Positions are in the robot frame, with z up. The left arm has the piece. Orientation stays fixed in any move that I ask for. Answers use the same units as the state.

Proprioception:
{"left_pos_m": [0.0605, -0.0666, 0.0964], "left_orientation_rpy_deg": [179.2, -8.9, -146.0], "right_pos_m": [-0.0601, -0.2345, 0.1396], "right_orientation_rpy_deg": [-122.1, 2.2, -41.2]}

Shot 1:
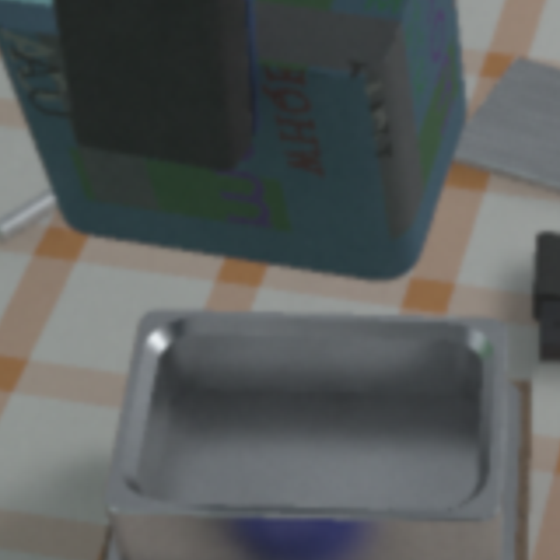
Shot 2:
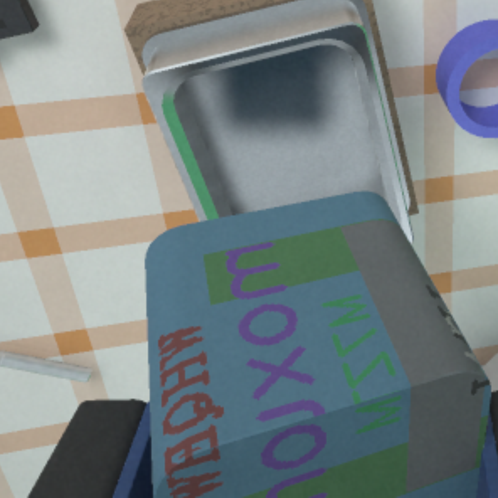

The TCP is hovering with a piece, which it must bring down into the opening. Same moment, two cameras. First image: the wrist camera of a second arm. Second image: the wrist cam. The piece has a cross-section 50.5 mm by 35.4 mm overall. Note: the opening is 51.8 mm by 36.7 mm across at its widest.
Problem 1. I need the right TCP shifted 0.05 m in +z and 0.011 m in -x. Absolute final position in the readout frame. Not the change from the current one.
[-0.0711, -0.2345, 0.1896]
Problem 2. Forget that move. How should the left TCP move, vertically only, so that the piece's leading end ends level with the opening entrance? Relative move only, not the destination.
[0.0000, 0.0000, -0.0419]
